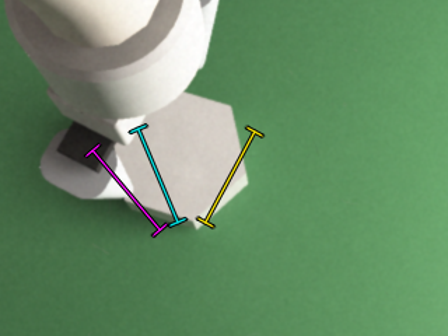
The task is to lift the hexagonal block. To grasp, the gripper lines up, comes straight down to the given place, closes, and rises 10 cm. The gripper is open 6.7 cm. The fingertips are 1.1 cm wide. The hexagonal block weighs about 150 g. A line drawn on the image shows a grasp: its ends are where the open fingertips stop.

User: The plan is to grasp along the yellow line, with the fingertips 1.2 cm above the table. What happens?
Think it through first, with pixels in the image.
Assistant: Open fingertips: [205, 222] and [254, 131]
Way in: a finger hits the hexagonal block at [196, 215].
Answer: A finger hits the hexagonal block on the way in.
